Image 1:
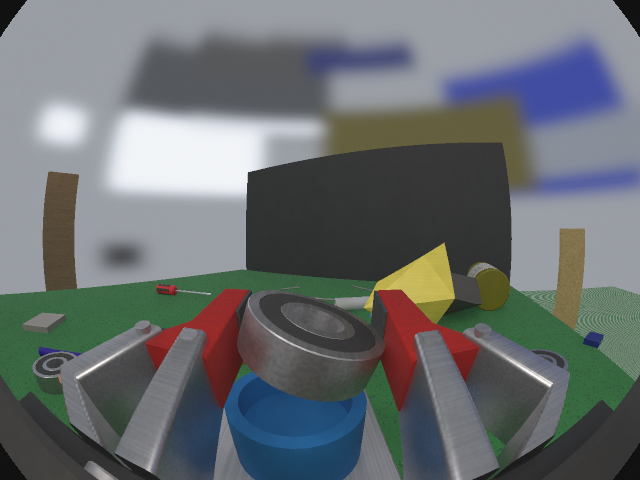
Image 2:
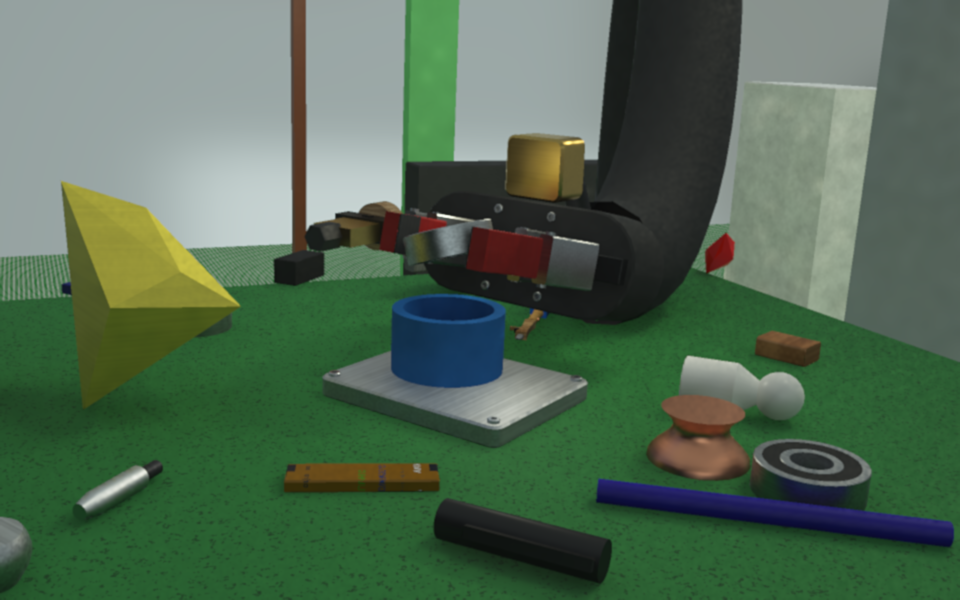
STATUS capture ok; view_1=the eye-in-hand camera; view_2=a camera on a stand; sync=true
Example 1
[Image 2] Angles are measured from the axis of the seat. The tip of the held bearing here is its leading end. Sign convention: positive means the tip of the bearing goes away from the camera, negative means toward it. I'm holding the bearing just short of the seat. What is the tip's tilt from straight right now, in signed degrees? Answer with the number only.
-13.6
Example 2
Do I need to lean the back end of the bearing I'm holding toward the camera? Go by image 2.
Yes.
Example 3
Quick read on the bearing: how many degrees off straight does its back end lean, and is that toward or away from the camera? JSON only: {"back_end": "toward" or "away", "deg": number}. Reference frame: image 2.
{"back_end": "away", "deg": 13.6}
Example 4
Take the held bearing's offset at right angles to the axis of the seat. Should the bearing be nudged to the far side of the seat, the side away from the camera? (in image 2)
No
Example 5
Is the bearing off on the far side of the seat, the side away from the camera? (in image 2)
Yes
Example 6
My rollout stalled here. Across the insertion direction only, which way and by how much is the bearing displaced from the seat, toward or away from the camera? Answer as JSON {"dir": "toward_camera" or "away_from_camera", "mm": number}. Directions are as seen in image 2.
{"dir": "away_from_camera", "mm": 8.6}
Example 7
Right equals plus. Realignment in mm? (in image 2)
-0.9 mm
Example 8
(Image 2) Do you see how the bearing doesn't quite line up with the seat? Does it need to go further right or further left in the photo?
It needs to go further left.
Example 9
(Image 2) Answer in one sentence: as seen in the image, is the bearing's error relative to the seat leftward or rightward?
Its error is rightward.
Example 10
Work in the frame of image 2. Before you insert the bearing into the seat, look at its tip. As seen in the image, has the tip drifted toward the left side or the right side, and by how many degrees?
The right side, 14.0 degrees
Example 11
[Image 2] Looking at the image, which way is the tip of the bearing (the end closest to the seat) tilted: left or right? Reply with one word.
right
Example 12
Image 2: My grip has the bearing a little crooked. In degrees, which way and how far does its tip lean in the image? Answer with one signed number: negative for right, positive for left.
-14.0°
